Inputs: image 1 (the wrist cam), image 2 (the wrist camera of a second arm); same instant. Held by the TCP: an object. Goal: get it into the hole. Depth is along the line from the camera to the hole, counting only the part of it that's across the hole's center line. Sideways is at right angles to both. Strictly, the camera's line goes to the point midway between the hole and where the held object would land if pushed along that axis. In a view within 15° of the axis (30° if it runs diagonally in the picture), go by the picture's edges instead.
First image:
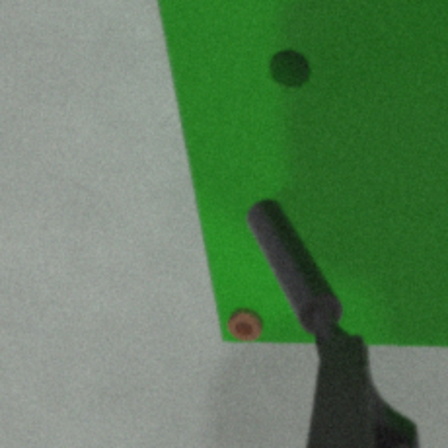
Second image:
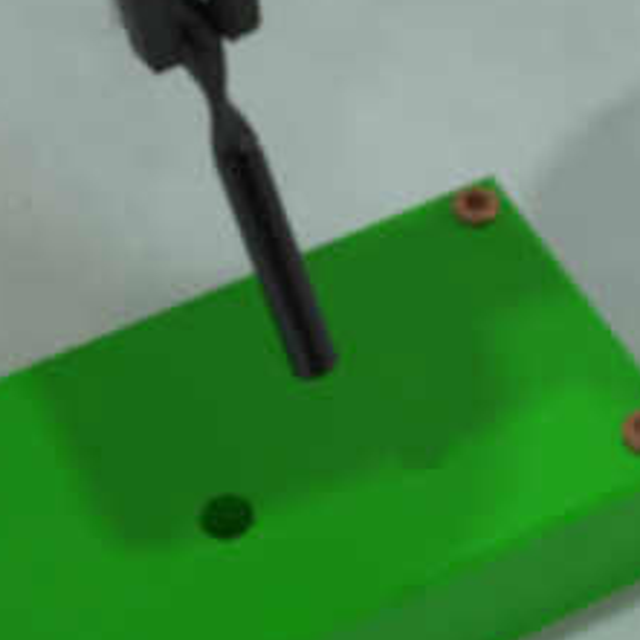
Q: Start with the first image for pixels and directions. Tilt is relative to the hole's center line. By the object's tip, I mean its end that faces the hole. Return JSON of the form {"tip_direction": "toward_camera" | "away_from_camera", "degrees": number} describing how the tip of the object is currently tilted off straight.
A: {"tip_direction": "away_from_camera", "degrees": 17}

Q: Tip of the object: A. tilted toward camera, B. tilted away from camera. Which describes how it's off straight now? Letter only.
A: B

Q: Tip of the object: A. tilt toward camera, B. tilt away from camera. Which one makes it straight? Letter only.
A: A

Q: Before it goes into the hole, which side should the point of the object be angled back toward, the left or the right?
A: It should be angled back toward the right.

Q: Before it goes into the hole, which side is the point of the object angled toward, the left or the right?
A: It's angled toward the left.

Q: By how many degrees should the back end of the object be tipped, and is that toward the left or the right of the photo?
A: 24°, toward the left.

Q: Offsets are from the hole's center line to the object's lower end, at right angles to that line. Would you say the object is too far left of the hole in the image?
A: No

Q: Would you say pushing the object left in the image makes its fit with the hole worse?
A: No

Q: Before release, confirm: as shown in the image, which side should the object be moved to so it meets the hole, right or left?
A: Left

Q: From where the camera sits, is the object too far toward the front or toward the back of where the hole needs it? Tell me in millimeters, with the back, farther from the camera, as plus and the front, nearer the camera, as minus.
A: +11.3 mm

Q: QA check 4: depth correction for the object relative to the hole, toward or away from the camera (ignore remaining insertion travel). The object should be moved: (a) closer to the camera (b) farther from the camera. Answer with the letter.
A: a
